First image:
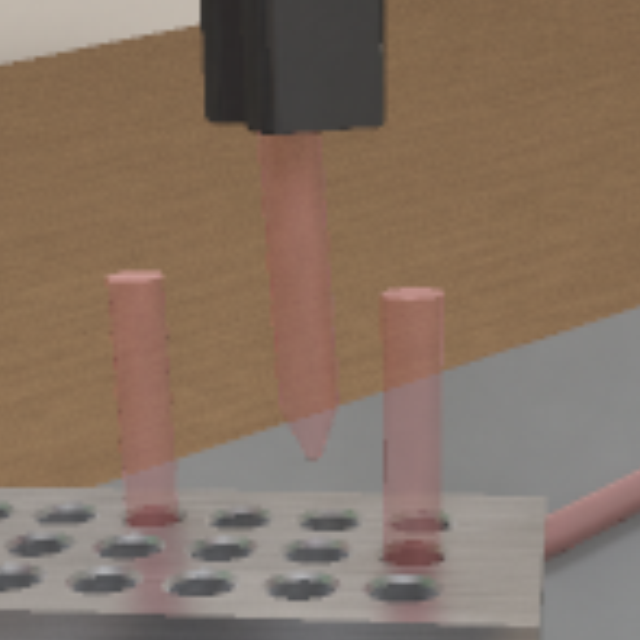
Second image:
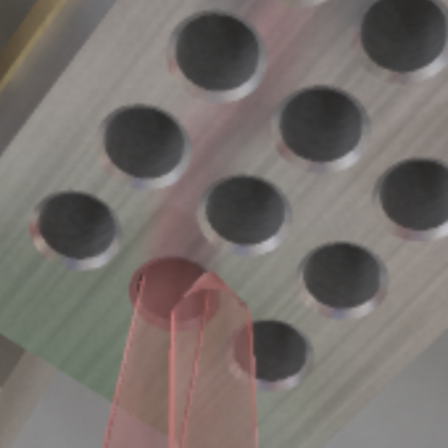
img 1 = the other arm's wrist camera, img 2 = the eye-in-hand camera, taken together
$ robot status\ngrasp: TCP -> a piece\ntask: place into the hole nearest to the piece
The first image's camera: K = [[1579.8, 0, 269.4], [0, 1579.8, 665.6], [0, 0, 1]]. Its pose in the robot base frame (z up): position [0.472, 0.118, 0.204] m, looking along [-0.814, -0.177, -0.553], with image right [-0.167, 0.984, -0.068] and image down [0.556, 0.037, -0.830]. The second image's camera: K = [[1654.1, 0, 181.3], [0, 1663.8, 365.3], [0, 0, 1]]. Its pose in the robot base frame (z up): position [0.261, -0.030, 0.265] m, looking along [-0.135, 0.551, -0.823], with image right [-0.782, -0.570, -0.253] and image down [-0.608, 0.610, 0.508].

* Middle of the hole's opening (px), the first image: (316, 550)
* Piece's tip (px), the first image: (313, 457)
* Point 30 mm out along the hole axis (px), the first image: (311, 380)
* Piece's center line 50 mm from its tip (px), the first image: (290, 143)
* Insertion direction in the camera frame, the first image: [0.04, 0.91, 0.40]
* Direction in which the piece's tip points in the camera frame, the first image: [0.08, 0.95, 0.31]
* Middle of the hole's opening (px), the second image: (244, 215)
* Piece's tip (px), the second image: (210, 279)
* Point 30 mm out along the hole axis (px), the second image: (223, 348)
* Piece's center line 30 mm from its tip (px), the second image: (213, 433)
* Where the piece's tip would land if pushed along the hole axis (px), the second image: (223, 205)
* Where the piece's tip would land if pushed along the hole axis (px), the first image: (316, 557)
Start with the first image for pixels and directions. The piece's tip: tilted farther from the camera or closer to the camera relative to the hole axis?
Closer
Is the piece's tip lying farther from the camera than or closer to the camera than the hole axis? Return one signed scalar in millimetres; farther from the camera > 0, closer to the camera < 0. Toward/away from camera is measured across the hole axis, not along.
-3.3
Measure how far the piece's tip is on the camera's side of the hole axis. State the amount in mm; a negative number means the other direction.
3.3
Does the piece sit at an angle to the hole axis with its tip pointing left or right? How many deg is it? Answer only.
Right, 3 degrees
